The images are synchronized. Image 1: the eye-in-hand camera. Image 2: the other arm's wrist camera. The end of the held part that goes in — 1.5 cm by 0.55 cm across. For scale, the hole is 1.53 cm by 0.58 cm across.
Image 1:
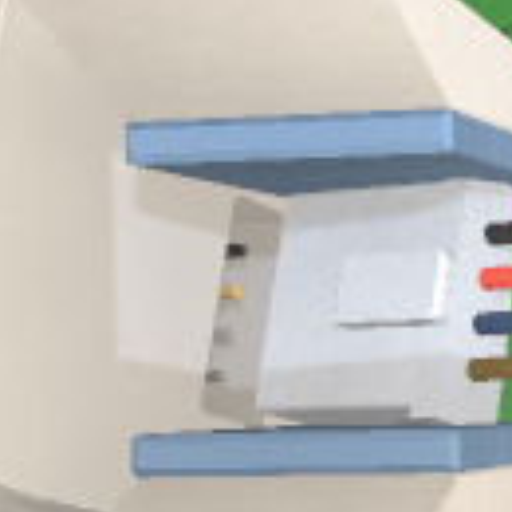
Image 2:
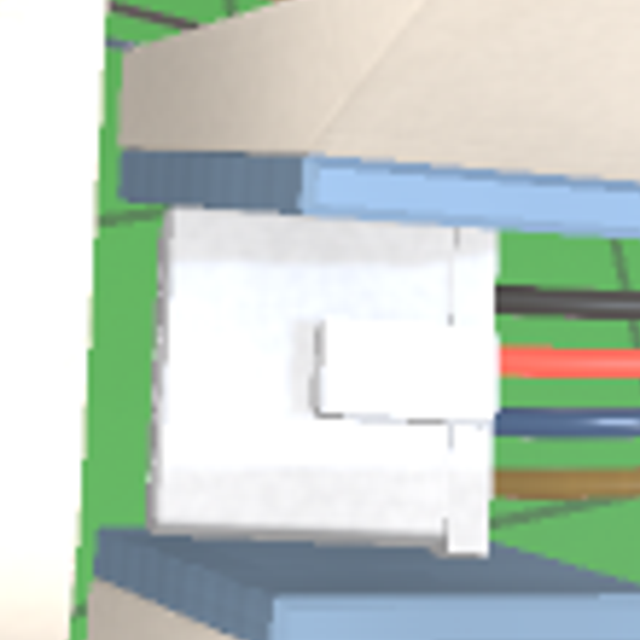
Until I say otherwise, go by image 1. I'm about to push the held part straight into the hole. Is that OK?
Yes. It's lined up and straight, so push it straight in.
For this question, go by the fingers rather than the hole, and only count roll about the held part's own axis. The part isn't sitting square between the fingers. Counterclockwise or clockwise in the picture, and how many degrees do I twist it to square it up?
Counterclockwise, 14°
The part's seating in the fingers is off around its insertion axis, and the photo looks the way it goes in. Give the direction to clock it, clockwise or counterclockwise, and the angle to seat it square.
counterclockwise, 14°
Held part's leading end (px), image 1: x=297, y=310
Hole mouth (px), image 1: x=249, y=312
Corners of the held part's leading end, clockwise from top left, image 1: x=284, y=192, x=341, y=217, x=309, y=427, x=250, y=410
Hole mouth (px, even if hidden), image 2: x=65, y=364
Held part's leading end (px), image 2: x=155, y=370
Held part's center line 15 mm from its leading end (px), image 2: x=468, y=389
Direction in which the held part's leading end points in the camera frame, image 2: [-0.98, -0.06, -0.20]
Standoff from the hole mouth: 4 mm
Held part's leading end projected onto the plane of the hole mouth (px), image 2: x=64, y=365
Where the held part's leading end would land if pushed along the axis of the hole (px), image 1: x=250, y=312
